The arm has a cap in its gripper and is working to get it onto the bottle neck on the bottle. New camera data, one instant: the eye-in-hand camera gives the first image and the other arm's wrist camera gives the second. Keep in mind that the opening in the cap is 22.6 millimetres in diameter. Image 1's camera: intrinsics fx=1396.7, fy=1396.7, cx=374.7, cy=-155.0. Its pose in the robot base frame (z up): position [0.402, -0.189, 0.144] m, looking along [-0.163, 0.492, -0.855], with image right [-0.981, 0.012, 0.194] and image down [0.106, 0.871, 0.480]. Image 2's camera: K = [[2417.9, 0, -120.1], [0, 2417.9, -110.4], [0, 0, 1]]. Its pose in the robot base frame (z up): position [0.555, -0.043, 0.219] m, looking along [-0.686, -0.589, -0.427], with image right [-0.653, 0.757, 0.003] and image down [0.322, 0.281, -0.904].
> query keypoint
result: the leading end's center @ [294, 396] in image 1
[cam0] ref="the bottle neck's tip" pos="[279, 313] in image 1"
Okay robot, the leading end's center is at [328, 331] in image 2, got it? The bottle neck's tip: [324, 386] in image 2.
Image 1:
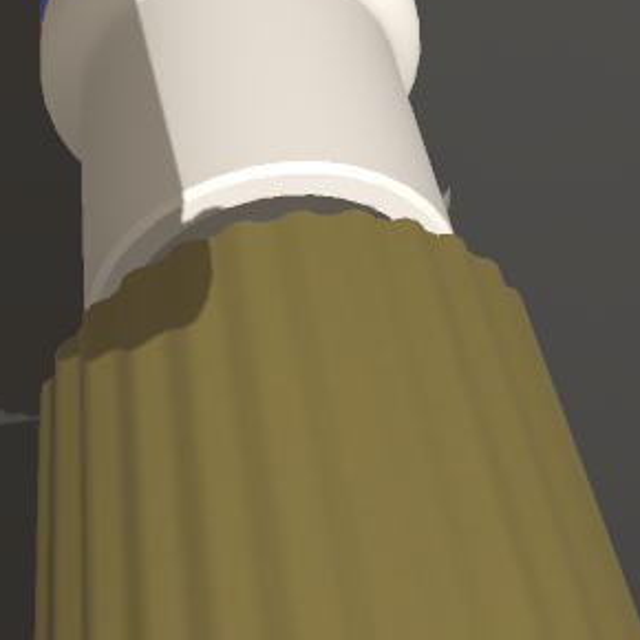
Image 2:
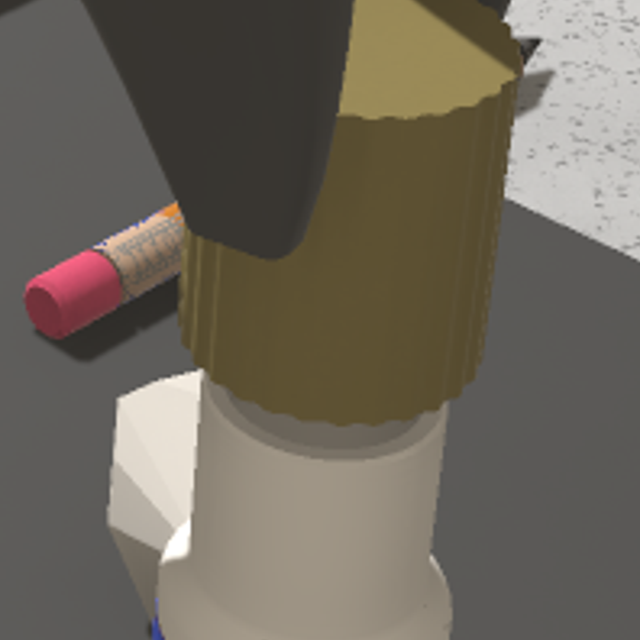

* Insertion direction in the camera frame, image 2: [0.00, 0.90, 0.43]
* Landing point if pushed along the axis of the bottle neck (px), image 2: [323, 385]
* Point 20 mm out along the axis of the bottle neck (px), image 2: [343, 193]
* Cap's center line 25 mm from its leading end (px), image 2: [352, 83]
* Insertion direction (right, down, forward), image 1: [-0.19, -0.48, 0.86]
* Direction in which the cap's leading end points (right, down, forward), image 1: [-0.19, -0.48, 0.86]
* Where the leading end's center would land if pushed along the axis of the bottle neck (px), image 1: [279, 312]
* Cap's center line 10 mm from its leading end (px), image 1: [323, 571]
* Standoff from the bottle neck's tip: 5.8 mm
